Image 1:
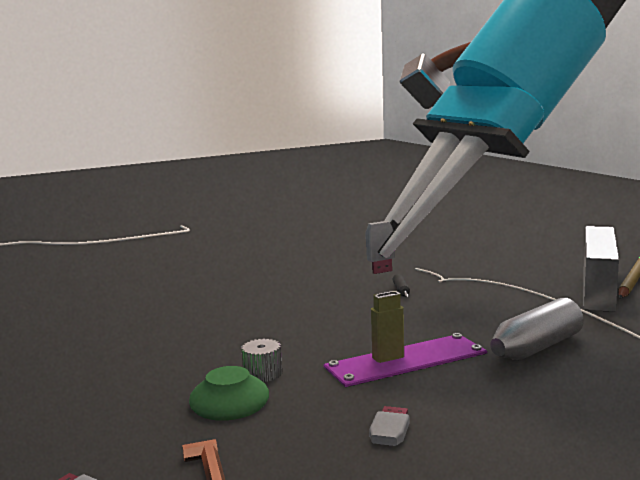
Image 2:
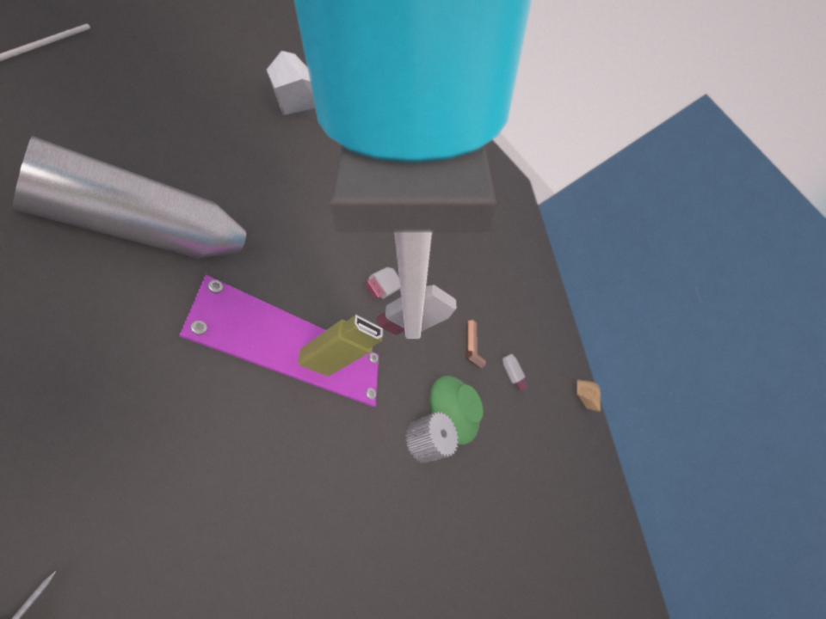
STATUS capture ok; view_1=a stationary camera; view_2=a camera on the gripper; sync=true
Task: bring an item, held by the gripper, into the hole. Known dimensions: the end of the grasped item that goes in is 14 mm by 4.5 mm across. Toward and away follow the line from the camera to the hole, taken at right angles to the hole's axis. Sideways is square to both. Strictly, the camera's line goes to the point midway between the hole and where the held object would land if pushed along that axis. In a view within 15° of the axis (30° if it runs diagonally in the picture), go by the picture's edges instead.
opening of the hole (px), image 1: [386, 294]
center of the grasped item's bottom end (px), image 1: [381, 272]
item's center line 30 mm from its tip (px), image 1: [379, 228]
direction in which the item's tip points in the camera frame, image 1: [0.07, 0.98, 0.19]
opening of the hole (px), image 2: [368, 328]
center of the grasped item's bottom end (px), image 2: [387, 327]
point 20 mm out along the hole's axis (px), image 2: [396, 310]
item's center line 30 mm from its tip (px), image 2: [436, 301]
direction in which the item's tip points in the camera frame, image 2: [-0.70, 0.37, 0.61]
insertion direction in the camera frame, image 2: [-0.70, 0.43, 0.57]
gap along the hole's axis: 14.1 mm
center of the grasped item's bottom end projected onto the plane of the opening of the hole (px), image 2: [368, 339]
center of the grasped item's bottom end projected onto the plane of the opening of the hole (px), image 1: [382, 291]
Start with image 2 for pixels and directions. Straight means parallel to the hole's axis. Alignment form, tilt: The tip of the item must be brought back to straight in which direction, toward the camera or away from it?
The tip must be brought back 3° toward the camera.
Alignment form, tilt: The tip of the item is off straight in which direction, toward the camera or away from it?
The tip is off straight by 3° away from the camera.
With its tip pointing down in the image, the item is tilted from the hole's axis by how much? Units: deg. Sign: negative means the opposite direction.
-3
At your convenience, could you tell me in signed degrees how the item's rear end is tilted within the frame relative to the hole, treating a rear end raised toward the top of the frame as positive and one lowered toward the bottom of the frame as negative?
-3°
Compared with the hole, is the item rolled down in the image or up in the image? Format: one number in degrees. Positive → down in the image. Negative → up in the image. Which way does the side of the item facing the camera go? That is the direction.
0
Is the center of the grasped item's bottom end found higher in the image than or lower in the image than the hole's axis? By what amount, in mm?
lower, 4.3 mm
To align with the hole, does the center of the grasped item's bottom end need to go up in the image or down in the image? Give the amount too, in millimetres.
up, 4.3 mm
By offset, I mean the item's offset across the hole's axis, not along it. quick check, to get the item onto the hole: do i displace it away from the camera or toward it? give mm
away from the camera, 4.6 mm
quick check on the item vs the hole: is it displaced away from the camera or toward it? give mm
toward the camera, 4.6 mm
